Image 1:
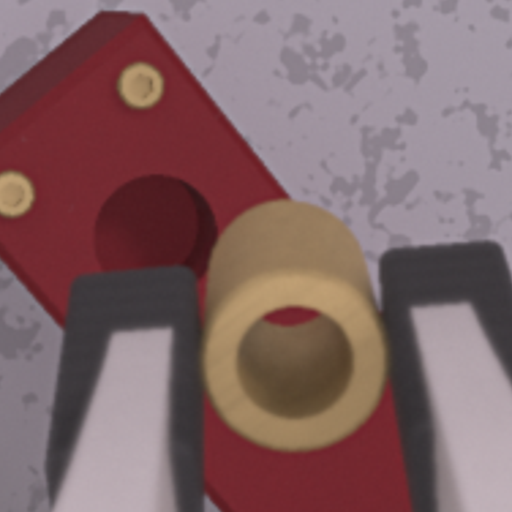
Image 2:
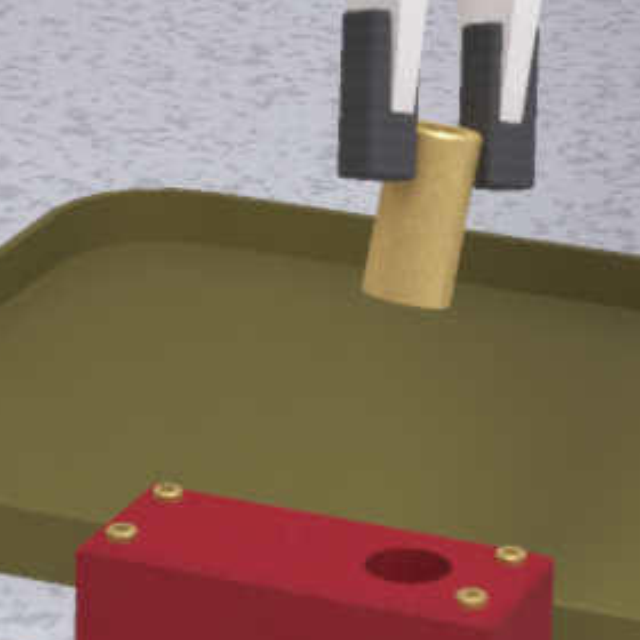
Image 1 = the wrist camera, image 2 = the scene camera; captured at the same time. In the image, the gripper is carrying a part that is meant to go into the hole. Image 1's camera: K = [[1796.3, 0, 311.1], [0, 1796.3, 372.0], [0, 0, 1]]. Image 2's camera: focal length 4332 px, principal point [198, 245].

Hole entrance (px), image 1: [156, 237]
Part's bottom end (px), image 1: [288, 278]
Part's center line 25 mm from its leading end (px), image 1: [294, 357]
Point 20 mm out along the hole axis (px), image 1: [190, 263]
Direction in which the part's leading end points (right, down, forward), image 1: [-0.03, -0.28, 0.96]
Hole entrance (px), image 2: [407, 565]
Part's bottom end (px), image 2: [405, 297]
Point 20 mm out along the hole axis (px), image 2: [412, 447]
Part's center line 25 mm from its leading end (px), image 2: [436, 137]
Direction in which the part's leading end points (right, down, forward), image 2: [-0.18, 0.97, 0.16]
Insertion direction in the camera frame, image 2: [-0.02, 0.94, 0.33]
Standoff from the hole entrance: 46.1 mm
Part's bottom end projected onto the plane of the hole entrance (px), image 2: [396, 574]
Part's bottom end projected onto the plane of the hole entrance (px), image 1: [186, 216]
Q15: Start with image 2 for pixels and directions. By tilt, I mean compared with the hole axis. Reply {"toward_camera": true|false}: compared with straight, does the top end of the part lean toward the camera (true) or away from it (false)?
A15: {"toward_camera": false}
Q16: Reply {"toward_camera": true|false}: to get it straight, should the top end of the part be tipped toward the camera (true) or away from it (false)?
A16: {"toward_camera": true}
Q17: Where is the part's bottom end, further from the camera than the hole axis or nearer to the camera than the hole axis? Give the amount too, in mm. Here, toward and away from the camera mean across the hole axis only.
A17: Nearer, 3.7 mm
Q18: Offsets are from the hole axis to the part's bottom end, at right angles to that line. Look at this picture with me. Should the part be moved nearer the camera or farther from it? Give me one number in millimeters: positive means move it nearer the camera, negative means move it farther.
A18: -3.7 mm
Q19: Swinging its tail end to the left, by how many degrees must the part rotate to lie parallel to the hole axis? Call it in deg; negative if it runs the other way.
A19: 9
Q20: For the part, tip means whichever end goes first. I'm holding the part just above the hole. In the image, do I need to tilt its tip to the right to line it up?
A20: Yes
